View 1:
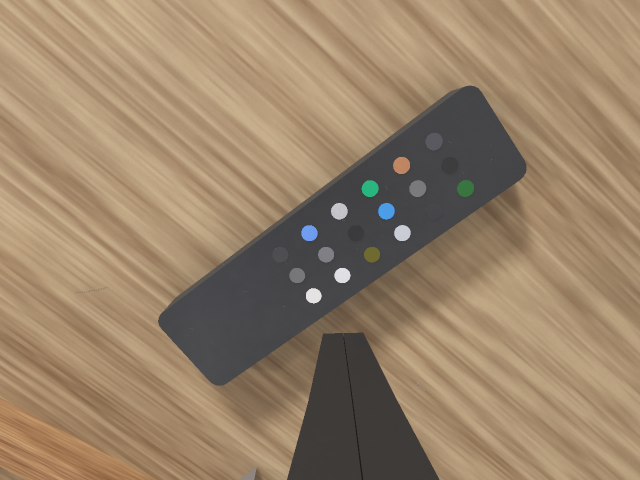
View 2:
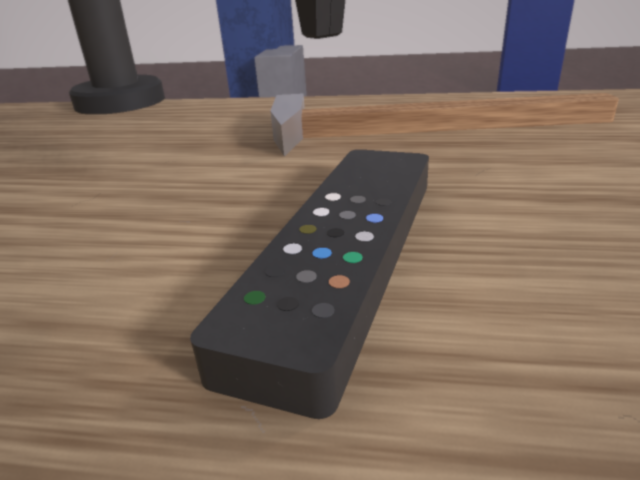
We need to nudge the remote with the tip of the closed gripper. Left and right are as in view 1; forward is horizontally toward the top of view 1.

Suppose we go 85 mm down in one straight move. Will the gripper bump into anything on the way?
Yes.
